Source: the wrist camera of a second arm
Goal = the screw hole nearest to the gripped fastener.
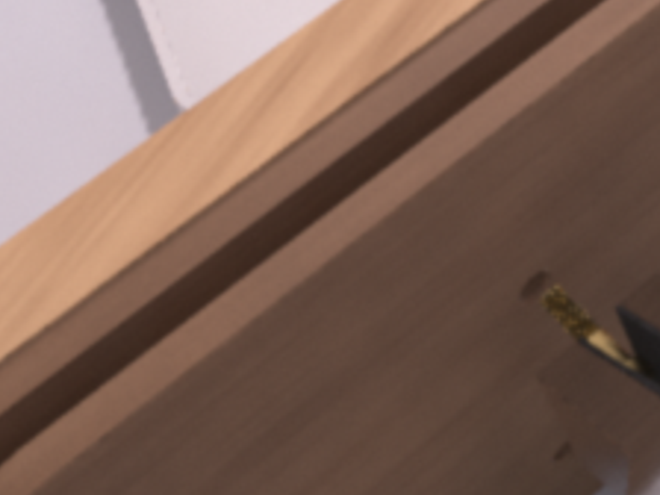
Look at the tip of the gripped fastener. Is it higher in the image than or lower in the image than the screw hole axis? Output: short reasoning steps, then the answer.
Tip at (549, 294), screw hole at (534, 287)
Gap along the axis ≈ 2.4 mm
Pushed straight in, it lands at (537, 283)
Its miss has a component of 4.6 px up in the image
Scale that way ≈ 7.08 px/mm
Offset = 4.6 / 7.08 = 0.6 mm
Answer: higher
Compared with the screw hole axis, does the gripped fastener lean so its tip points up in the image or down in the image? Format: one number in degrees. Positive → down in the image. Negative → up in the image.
-3
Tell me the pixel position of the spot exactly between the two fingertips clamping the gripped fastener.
(618, 368)
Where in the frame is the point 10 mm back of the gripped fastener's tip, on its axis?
(598, 343)
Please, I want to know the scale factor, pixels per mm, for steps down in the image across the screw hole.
7.1
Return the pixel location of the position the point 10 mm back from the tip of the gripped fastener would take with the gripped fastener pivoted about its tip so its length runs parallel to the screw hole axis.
(597, 337)
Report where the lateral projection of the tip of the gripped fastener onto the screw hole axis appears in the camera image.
(546, 297)
